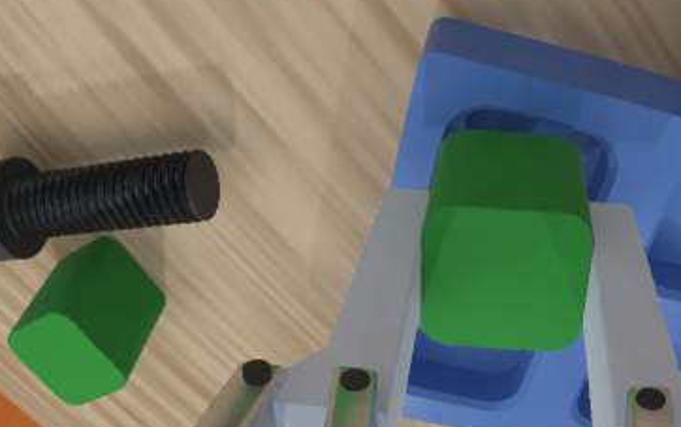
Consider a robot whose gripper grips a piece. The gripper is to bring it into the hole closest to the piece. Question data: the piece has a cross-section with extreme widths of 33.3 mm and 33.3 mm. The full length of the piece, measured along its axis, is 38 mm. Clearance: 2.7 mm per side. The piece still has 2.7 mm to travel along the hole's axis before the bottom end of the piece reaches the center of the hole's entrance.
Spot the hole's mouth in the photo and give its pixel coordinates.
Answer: (518, 193)

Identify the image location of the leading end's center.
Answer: (507, 196)

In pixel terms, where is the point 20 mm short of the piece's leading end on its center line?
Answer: (505, 237)

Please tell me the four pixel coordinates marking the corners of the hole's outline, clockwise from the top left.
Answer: (459, 104), (620, 145), (570, 271), (424, 237)

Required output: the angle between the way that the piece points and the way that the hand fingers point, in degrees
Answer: 2°

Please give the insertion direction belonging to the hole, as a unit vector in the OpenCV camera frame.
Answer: [0.02, -0.56, 0.83]

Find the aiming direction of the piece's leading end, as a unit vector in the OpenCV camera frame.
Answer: [0.01, -0.47, 0.88]

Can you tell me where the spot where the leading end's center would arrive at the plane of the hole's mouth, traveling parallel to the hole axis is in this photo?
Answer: (507, 189)

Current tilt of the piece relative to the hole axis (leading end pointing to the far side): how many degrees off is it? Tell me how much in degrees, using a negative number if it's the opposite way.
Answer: 6

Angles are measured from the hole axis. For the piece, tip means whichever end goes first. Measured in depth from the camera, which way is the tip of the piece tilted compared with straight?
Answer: Away from the camera

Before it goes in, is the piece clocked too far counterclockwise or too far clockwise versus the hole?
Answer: counterclockwise

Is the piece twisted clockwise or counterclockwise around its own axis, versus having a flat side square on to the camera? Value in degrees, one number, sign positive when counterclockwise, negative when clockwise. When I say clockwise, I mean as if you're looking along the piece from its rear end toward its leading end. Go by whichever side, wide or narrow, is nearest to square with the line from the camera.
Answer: -2

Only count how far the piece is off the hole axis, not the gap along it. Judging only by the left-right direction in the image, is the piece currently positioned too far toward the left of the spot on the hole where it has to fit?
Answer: Yes

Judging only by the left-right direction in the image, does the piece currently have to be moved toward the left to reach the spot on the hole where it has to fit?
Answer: No
